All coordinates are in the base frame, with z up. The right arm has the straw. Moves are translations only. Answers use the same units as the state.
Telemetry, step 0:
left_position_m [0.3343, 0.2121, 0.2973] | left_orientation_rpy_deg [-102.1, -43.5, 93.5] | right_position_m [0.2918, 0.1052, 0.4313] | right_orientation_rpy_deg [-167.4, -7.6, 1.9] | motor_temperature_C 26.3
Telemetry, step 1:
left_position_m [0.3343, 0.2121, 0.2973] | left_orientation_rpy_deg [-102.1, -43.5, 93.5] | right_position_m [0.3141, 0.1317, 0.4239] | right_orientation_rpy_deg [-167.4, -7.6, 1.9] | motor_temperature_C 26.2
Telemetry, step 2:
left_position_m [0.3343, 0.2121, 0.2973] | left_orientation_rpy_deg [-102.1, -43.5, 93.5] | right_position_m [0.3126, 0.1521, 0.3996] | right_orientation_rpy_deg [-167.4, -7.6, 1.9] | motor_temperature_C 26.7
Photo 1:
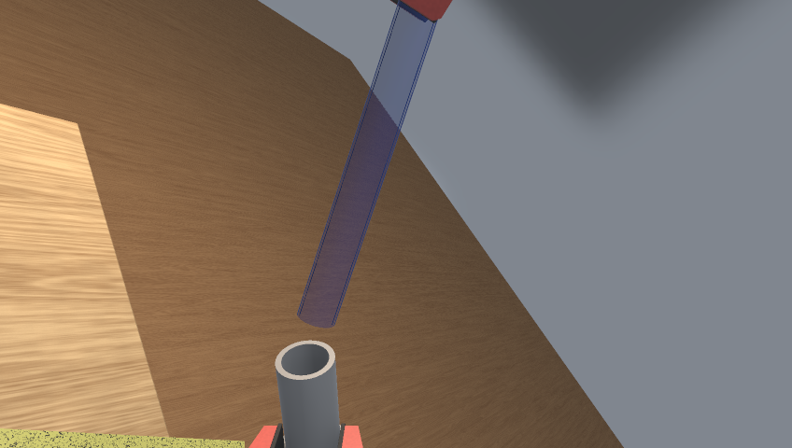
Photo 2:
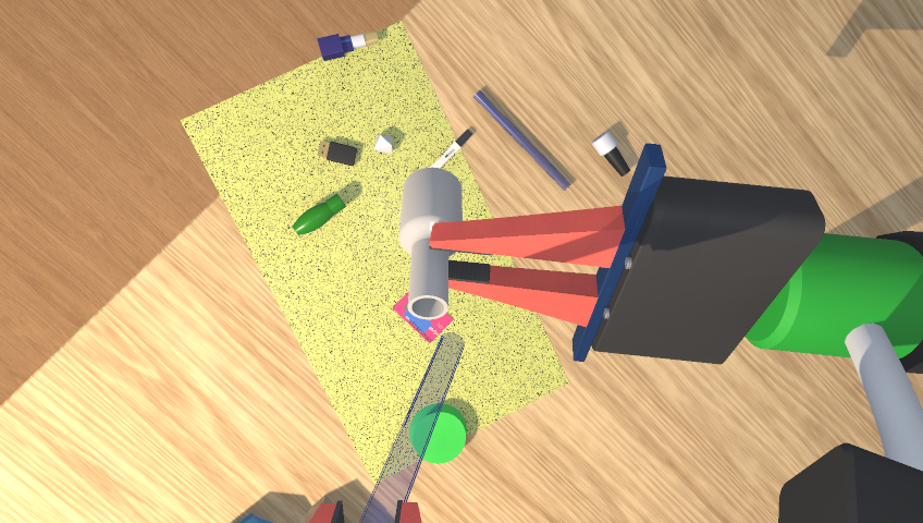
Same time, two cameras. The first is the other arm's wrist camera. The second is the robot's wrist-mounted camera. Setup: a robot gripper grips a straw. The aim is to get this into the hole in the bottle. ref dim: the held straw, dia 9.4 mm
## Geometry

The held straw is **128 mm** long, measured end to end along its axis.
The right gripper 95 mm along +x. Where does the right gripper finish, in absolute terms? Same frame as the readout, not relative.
[0.4076, 0.1521, 0.3996]

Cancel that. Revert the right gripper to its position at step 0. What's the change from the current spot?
[-0.0208, -0.0469, 0.0317]
